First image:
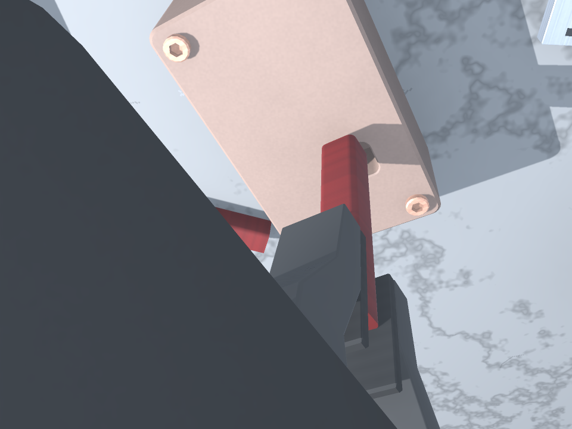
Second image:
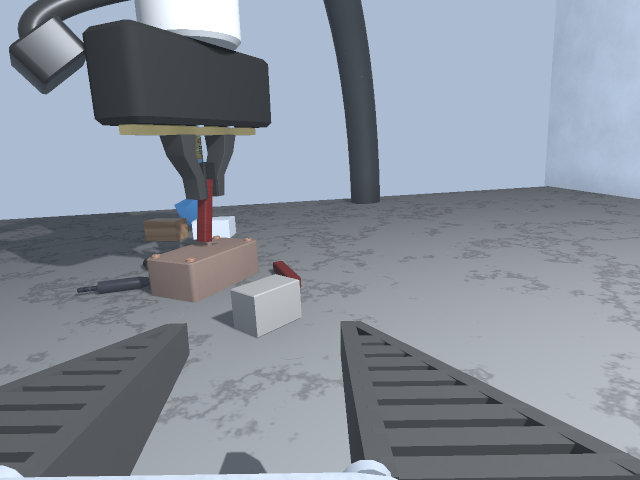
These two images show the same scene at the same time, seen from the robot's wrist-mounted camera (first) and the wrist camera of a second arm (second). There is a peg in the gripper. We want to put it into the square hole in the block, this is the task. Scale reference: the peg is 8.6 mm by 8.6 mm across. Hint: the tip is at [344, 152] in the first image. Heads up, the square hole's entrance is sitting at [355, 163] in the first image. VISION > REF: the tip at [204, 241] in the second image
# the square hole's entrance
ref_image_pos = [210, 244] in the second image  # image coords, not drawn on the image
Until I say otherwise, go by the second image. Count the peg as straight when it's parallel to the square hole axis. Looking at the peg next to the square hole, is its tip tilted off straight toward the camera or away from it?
Its tip is tilted off toward the camera.

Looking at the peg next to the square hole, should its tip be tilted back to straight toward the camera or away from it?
Its tip should be tilted back away from the camera.

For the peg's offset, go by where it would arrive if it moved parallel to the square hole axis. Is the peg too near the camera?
Yes

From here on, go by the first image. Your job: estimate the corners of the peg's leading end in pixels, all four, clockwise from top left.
[319, 146], [352, 132], [369, 158], [336, 171]

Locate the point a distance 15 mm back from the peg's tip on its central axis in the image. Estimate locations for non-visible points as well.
[345, 197]

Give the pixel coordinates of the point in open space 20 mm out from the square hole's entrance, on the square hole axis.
[357, 214]

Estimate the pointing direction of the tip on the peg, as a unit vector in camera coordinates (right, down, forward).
[0.06, -0.72, 0.69]

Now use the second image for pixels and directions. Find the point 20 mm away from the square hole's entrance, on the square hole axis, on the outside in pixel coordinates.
[207, 218]

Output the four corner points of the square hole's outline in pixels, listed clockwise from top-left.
[201, 245], [209, 242], [219, 243], [210, 245]

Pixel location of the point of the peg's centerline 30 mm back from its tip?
[205, 201]

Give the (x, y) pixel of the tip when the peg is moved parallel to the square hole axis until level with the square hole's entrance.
[205, 245]

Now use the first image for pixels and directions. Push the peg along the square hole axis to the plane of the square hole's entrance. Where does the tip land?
[344, 144]

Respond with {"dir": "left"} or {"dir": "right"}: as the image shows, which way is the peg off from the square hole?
{"dir": "left"}

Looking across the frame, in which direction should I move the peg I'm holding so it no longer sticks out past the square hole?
To the right.
